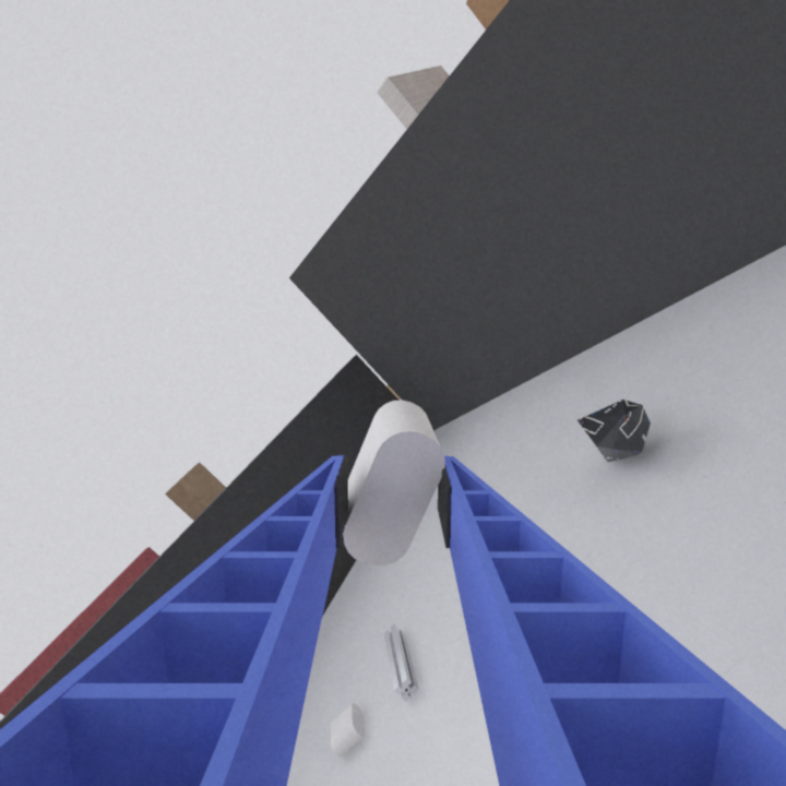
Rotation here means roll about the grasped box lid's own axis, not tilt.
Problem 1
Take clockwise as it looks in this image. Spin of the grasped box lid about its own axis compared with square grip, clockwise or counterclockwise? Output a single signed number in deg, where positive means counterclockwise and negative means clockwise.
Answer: -22

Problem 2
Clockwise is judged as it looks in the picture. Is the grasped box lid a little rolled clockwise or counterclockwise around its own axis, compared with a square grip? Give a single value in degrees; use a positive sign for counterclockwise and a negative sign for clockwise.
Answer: -22

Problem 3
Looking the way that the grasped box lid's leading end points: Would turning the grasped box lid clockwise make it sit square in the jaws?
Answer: No
